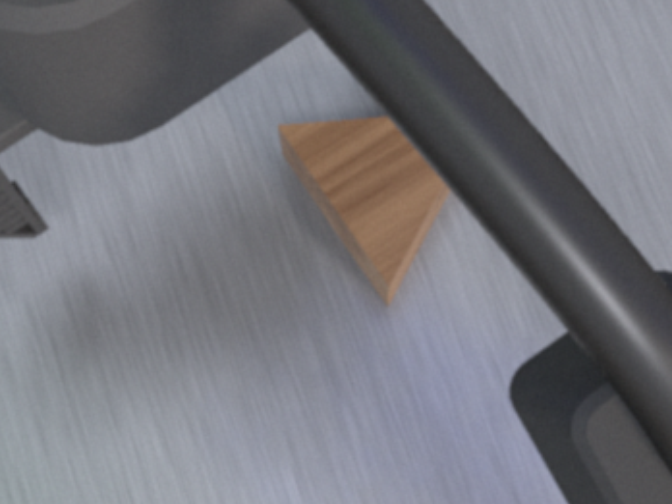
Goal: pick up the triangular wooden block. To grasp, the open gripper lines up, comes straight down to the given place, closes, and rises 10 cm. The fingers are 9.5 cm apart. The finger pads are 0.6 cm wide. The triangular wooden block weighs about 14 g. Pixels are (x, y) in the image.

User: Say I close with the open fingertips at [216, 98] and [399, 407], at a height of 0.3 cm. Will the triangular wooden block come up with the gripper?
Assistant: No
